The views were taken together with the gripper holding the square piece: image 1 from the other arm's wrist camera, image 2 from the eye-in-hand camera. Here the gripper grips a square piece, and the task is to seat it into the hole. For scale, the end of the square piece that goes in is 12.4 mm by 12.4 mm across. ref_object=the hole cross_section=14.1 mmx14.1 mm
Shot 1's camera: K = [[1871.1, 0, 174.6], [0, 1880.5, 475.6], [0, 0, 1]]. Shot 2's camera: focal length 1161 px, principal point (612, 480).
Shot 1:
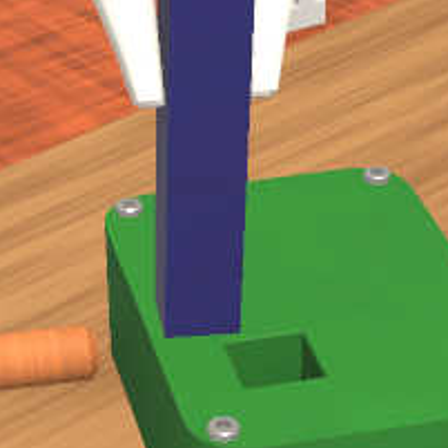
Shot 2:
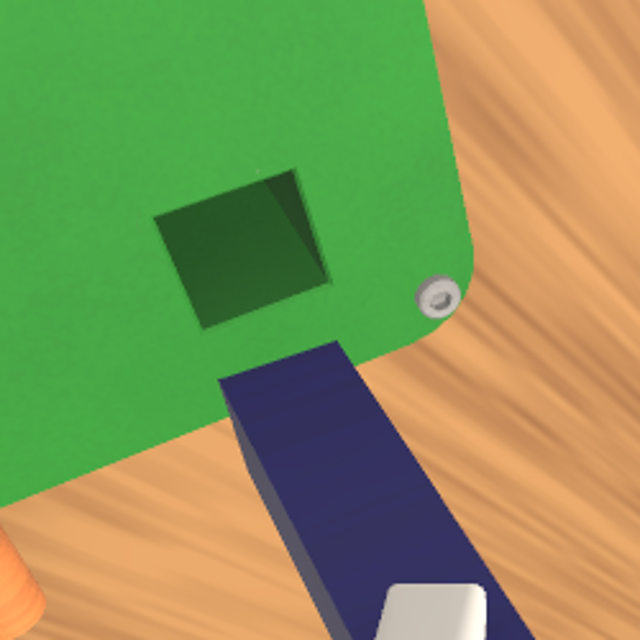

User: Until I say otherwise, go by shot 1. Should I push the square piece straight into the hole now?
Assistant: Not yet. Twist the square piece 5° anticlockwise, as seen from its rear end. Shift the square piece 12.9 mm to the right and 1.1 mm further from the camera. Then slide it straight in.
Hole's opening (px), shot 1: (273, 358)
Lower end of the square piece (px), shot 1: (196, 316)
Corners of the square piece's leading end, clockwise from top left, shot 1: (154, 298), (227, 293), (239, 334), (164, 339)
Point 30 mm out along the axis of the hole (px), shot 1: (276, 200)
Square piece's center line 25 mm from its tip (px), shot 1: (200, 182)
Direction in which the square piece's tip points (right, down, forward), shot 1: [-0.02, 0.79, 0.62]
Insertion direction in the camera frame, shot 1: [0.02, 0.79, 0.61]
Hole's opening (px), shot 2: (247, 254)
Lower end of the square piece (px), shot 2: (290, 404)
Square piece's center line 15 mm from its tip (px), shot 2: (339, 490)
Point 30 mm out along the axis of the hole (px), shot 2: (346, 429)
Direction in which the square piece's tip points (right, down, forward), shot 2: [-0.49, -0.59, 0.63]
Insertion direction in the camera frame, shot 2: [-0.48, -0.62, 0.62]
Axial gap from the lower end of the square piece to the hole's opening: 9.2 mm
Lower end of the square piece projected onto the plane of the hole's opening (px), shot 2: (264, 356)
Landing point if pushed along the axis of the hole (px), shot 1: (197, 362)
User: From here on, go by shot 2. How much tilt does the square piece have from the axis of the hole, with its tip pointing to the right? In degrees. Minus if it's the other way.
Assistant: -1
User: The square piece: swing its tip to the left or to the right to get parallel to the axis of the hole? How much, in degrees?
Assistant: 1° right
